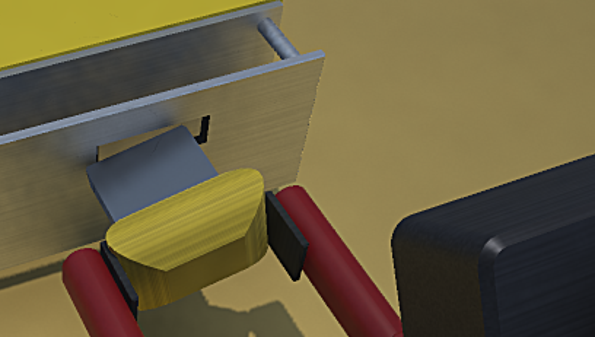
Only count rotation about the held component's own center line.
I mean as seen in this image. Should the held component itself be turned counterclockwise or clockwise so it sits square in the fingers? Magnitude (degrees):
Clockwise, 12 deg
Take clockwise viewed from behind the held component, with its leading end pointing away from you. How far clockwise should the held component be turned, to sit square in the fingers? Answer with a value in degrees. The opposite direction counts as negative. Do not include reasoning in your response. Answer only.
12
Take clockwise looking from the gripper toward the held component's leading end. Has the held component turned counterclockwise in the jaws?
Yes
